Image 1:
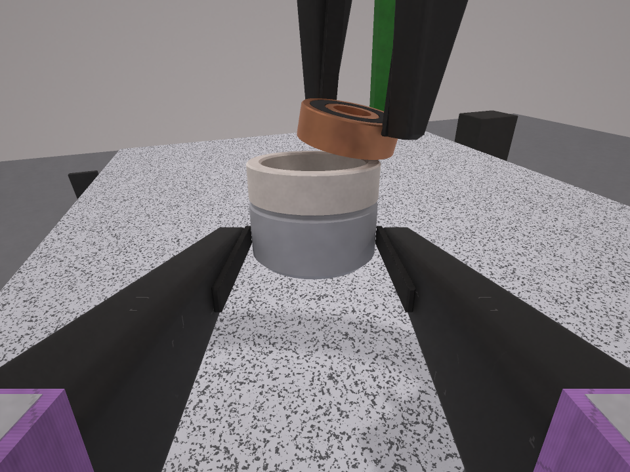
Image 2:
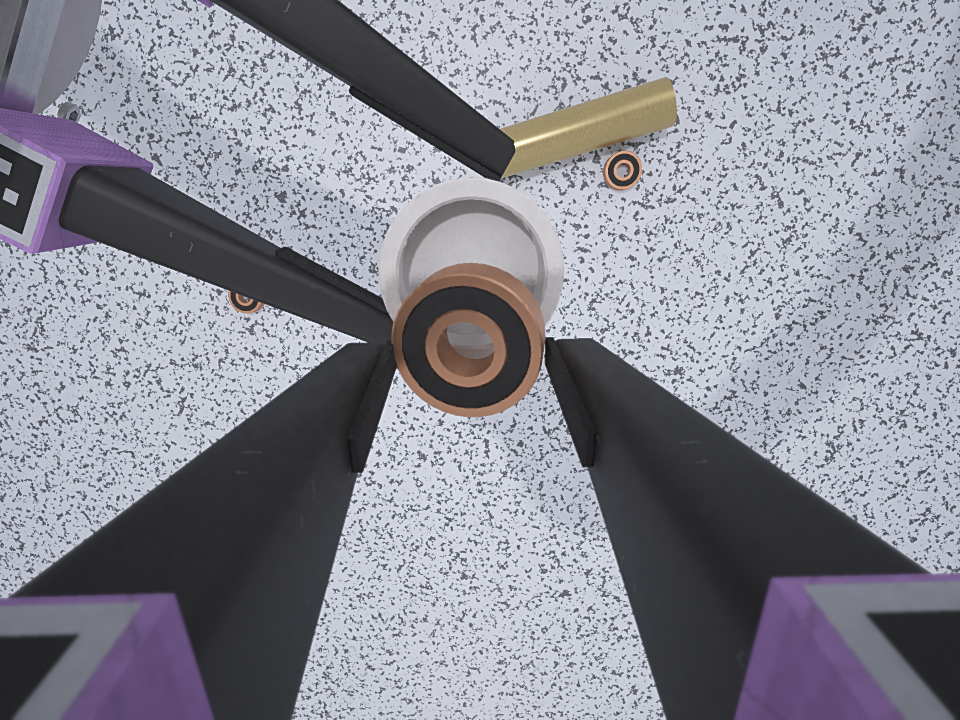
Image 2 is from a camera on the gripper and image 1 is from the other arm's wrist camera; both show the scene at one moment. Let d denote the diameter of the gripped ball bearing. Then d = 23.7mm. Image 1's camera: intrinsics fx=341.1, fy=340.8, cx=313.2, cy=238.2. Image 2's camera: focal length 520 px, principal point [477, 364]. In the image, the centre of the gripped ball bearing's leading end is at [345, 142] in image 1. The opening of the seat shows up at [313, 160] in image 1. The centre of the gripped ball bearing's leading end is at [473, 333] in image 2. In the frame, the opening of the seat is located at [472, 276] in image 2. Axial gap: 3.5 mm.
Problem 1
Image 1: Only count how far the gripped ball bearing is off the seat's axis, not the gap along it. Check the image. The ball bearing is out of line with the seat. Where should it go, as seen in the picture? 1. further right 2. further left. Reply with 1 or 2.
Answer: 2
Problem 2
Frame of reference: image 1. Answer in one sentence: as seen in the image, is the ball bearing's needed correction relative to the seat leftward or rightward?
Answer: Its needed correction is leftward.
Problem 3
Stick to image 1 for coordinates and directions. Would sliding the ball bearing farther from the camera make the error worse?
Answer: Yes
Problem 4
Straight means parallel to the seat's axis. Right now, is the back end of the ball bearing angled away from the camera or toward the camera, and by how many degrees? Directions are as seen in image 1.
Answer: Toward the camera, 8 degrees
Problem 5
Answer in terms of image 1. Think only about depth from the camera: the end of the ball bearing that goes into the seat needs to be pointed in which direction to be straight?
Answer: Toward the camera
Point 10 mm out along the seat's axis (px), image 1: [313, 114]
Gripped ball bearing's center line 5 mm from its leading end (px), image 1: [349, 121]
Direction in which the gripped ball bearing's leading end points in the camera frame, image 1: [-0.17, 0.84, 0.51]
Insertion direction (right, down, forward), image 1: [0.00, 0.92, 0.39]
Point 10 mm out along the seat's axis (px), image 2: [474, 287]
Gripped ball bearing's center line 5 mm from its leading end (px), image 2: [468, 344]
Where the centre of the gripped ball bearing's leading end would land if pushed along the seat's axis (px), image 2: [472, 328]
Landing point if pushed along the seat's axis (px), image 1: [344, 156]
